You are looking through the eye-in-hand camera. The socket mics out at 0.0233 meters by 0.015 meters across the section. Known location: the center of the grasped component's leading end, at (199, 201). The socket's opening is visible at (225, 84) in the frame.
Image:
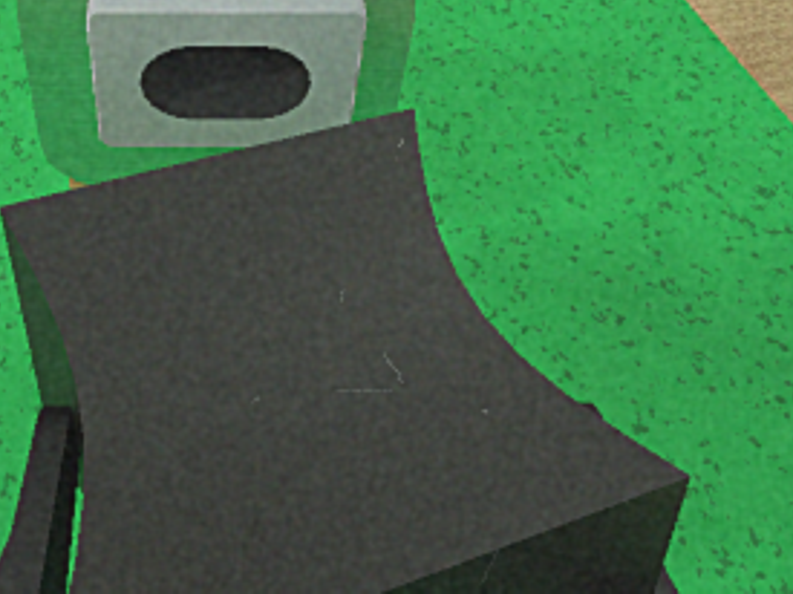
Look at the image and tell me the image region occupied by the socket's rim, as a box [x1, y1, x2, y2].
[140, 45, 310, 119]
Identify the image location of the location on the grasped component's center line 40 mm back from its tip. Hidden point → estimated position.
(323, 554)
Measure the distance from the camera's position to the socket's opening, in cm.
12.1 cm
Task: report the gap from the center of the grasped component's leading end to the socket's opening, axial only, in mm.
17.8 mm
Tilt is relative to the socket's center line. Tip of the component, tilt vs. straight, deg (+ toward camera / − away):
-11.6°
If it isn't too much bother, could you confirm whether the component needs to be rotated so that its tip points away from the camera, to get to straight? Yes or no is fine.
No
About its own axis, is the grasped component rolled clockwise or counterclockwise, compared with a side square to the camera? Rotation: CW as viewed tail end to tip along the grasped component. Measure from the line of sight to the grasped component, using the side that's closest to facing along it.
clockwise
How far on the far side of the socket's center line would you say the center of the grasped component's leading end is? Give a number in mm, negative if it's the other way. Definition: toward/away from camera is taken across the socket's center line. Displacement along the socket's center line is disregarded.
0.7
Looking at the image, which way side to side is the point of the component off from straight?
Left
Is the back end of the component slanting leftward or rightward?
It slants rightward.
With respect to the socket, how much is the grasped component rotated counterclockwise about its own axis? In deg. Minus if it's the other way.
1.8
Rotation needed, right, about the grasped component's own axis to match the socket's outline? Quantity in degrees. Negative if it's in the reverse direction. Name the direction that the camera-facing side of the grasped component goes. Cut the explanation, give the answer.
1.8
